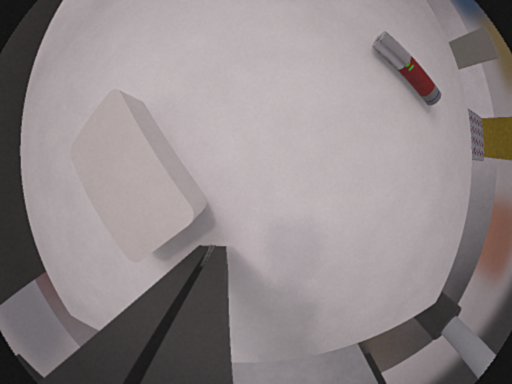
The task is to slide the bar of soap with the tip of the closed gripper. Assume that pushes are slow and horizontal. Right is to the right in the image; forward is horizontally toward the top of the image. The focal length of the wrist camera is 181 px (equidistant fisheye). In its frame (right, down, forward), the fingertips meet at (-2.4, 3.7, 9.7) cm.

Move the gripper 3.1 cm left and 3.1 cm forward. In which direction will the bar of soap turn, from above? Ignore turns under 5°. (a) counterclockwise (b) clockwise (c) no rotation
c

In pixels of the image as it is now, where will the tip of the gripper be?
(158, 204)
